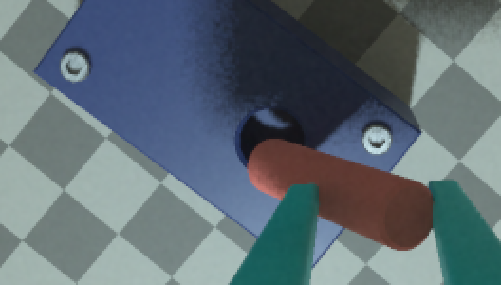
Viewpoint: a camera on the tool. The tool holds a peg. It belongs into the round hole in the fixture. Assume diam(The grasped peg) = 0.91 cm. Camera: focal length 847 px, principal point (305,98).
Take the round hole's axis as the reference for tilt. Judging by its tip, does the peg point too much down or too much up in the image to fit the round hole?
down
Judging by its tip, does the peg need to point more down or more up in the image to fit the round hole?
up
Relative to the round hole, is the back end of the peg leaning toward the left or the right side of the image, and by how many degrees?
Toward the right side, 32 degrees
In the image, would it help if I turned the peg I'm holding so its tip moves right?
Yes
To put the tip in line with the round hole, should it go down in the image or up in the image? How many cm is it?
Up, 0.3 cm
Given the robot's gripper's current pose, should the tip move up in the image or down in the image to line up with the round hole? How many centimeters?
Up, 0.3 cm
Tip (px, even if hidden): (270,165)
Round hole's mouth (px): (271,141)
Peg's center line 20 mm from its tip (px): (333,188)
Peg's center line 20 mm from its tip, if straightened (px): (259,198)
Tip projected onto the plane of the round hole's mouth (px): (272,160)
